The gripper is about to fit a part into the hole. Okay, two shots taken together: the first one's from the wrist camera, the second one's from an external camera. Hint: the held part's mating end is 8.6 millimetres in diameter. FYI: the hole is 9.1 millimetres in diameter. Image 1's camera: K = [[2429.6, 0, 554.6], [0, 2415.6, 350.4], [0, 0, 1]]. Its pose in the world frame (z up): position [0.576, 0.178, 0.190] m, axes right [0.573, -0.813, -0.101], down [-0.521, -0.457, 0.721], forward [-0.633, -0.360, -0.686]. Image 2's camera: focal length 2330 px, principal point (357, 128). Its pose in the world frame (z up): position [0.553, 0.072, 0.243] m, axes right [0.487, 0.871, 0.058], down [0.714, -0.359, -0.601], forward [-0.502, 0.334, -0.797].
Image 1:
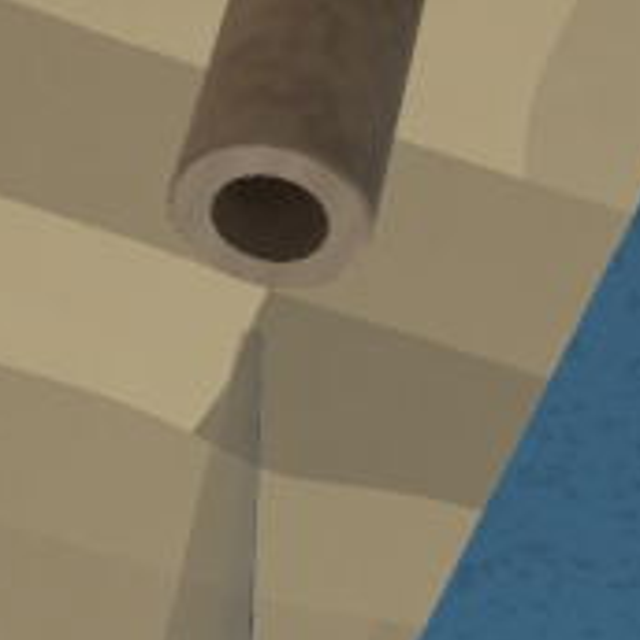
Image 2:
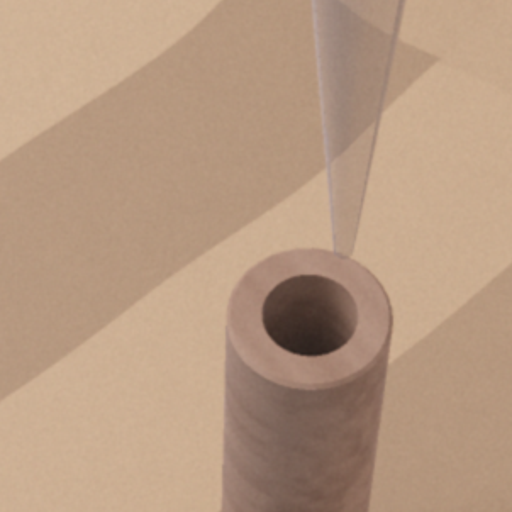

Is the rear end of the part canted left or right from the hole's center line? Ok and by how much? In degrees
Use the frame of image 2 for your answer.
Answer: 1 degree left

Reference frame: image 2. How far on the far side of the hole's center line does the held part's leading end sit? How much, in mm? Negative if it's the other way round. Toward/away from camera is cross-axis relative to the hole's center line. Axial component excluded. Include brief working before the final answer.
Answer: Image 2: tip at (343, 250), hole at (310, 315)
Image 1: tip at (251, 338), hole at (269, 219)
Let g be the gap along the axis, d the offset away from image 2's camera, and s the offset to the right in image 2
s ≈ 2.5 mm
In image 2 it looks 5.8 mm out along the axis: 0.54 g + 0.84 d - 0.01 s = 5.8
In image 1 it looks 0.9 mm across the axis (right is positive): -0.79 d - 0.61 s = 0.9
Solving: g = 15.6 mm, d = -3.1 mm
=> -3.1

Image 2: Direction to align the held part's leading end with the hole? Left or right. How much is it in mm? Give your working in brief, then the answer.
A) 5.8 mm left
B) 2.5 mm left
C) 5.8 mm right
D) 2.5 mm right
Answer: Tip at (343, 250), hole at (310, 315)
Gap along the axis ≈ 15.6 mm
Pushed straight in, it lands at (334, 345)
Its miss has a component of 26.8 px right
Scale that way ≈ 10.8 px/mm
Offset = 26.8 / 10.8 = 2.5 mm
=> B

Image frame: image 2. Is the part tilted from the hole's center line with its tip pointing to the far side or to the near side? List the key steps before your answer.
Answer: If it were straight, the part would be seen about 34° from end-on
It's seen about 29° from end-on
Its rear end leans 34 - 29 = 5° to the near side, so its tip points to the far side
=> far side

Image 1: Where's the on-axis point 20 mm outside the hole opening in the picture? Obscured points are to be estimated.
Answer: (217, 415)

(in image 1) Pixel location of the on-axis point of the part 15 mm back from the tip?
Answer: (228, 500)

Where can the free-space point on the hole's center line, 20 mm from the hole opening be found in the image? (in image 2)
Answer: (319, 190)

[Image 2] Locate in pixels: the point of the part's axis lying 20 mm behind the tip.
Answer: (350, 128)

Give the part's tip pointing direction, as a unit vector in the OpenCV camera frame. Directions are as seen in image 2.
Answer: [-0.03, 0.53, 0.85]

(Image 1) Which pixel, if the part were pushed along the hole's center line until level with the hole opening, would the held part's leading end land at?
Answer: (291, 187)
